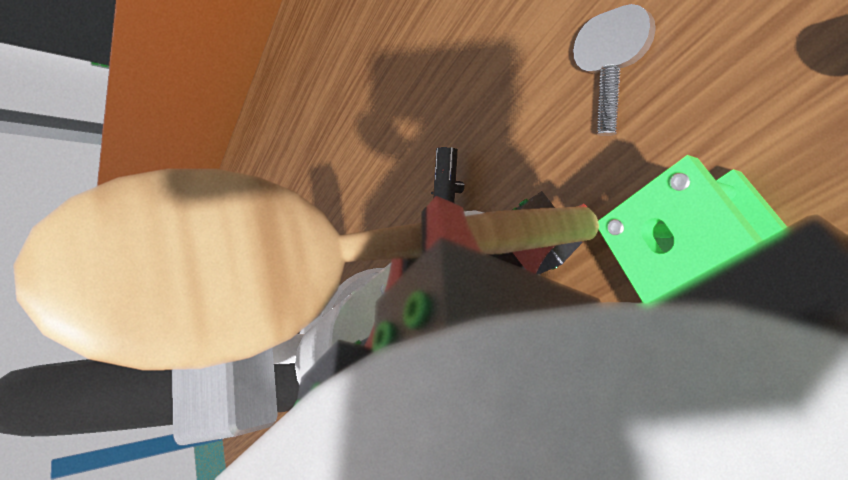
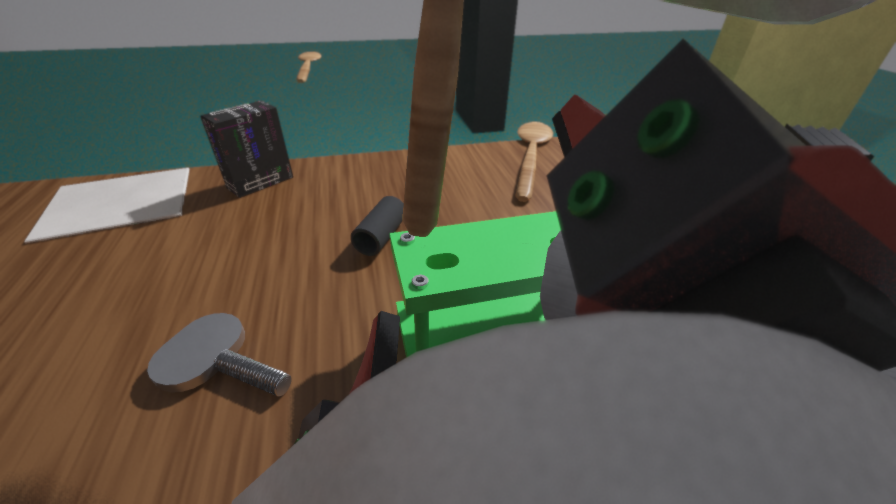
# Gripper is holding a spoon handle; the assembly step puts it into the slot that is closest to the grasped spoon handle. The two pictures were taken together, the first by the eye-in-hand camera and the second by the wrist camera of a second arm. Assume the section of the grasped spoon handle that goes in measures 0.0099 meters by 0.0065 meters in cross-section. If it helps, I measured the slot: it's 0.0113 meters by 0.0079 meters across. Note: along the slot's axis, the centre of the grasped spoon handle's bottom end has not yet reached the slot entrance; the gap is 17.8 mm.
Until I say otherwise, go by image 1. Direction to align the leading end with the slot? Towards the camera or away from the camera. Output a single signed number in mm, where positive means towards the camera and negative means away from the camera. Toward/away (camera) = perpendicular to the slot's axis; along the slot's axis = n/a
10.9
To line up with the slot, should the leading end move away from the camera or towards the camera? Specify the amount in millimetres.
Towards, 10.9 mm
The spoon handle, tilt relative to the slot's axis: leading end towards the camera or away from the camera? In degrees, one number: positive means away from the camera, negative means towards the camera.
5
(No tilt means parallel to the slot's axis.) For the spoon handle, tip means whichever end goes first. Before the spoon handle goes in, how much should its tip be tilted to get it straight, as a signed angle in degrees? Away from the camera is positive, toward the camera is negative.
-5°
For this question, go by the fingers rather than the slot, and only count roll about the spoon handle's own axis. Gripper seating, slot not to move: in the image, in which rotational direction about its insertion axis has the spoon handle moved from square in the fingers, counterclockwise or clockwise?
Clockwise
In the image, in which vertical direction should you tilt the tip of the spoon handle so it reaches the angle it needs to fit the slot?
Down
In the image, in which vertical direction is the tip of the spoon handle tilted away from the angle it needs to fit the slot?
Up
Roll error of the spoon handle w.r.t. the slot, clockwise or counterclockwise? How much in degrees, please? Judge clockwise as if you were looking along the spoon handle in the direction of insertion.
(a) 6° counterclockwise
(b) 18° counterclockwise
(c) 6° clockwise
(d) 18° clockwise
d
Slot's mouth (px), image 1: (657, 236)
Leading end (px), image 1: (591, 222)
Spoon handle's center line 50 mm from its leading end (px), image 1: (479, 234)
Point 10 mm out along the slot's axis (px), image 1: (640, 235)
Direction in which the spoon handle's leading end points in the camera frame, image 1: [0.75, -0.07, 0.66]
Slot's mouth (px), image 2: (442, 261)
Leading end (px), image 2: (418, 232)
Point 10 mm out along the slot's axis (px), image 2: (442, 236)
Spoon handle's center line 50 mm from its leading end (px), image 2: (439, 38)
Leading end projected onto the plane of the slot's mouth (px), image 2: (420, 278)
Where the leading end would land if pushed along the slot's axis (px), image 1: (623, 225)
